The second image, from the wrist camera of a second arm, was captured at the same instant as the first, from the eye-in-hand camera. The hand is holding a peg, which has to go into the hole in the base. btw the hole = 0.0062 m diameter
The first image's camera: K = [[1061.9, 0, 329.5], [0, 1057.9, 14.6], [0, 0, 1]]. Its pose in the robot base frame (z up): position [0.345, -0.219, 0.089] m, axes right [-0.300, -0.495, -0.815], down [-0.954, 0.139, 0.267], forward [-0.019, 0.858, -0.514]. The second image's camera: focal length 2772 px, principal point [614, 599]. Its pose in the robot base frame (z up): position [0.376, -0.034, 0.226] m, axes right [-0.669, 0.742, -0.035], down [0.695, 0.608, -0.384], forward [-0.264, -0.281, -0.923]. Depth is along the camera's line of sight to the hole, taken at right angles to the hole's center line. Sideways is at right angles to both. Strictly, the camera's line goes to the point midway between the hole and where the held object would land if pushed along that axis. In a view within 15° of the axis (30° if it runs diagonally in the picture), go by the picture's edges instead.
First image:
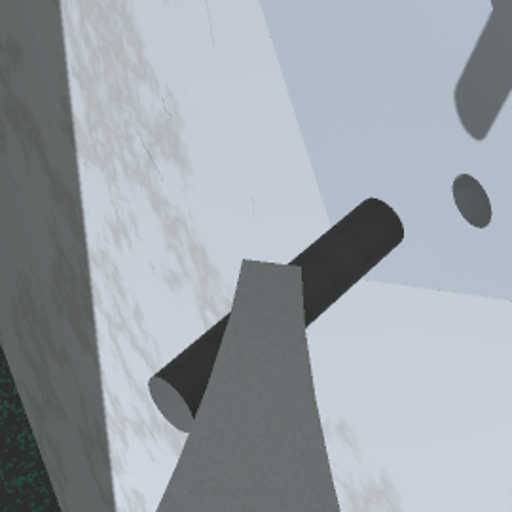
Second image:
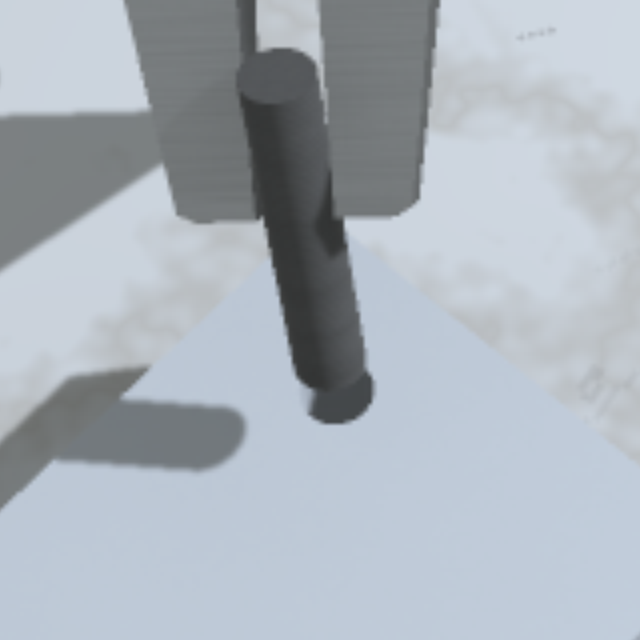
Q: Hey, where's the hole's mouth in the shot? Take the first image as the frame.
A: [471, 200]

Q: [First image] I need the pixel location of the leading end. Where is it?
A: [382, 221]

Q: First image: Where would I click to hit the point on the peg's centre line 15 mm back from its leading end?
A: [285, 305]

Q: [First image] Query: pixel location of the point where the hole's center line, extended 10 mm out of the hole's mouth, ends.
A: [399, 235]

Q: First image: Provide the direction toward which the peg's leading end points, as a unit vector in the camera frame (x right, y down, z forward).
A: [0.65, -0.41, 0.65]

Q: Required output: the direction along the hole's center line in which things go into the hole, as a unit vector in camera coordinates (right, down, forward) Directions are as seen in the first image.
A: [0.82, -0.27, 0.51]

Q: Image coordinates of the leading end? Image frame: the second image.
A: [330, 363]

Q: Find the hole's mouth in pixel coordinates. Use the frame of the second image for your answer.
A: [336, 390]

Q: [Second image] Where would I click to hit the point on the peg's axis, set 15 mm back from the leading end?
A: [304, 227]

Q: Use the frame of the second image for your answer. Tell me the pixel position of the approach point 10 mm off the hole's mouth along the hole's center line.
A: [320, 333]

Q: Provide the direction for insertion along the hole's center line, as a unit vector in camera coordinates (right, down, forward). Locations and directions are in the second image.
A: [0.03, 0.38, 0.92]

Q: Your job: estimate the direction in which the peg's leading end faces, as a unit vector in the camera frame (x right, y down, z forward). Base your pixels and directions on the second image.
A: [0.04, 0.61, 0.79]

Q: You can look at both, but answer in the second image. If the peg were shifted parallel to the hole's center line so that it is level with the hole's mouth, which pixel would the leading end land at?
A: [346, 420]

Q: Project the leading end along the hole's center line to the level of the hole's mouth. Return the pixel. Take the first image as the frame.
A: [454, 188]

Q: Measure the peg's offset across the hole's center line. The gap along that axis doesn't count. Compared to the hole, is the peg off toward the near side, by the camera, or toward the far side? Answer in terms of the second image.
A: Toward the near side, 2.8 mm.

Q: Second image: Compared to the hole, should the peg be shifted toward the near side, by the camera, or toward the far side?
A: Toward the far side, 2.8 mm.

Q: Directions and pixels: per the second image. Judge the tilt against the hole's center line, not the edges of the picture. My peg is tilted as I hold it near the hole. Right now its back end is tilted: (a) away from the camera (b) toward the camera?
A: a

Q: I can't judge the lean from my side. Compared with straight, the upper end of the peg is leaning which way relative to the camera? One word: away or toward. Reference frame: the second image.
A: away
